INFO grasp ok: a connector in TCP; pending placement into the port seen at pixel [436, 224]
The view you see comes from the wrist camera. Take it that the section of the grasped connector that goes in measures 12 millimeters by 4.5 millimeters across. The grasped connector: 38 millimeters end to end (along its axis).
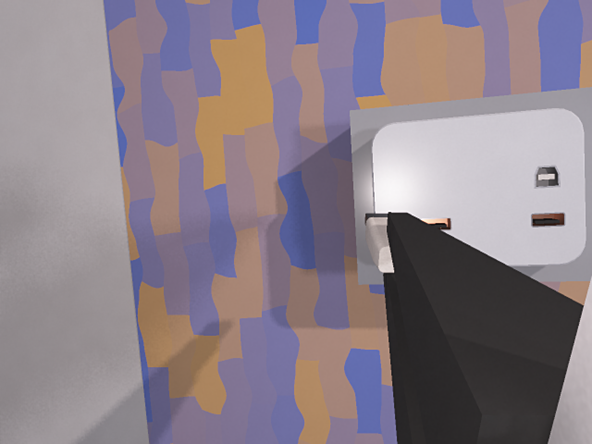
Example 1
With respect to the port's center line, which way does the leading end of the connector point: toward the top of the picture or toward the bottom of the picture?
Up
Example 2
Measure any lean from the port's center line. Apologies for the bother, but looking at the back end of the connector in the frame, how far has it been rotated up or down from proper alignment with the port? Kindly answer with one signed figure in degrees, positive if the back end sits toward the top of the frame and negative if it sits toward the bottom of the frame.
-17°
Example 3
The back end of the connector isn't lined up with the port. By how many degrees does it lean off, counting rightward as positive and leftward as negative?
+11°
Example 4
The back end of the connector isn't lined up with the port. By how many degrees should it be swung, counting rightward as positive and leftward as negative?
-11°
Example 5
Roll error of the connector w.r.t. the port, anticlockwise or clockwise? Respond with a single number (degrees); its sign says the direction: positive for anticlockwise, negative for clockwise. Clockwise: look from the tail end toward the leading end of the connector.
-5
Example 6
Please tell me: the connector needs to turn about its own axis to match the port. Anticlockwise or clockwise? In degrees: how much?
5 degrees anticlockwise
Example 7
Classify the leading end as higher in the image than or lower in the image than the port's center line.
Higher
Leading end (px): (380, 218)
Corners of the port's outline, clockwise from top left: (421, 219), (450, 218), (451, 229), (421, 230)
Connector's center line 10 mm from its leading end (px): (384, 227)
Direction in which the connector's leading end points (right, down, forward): [0.01, -0.35, 0.93]
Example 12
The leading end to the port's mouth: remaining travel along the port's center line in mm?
Hard to tell from nearly end-on: roughly 14 to 36 mm. A look from the side would help.
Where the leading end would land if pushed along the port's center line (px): (381, 214)
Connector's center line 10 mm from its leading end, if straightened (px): (379, 220)
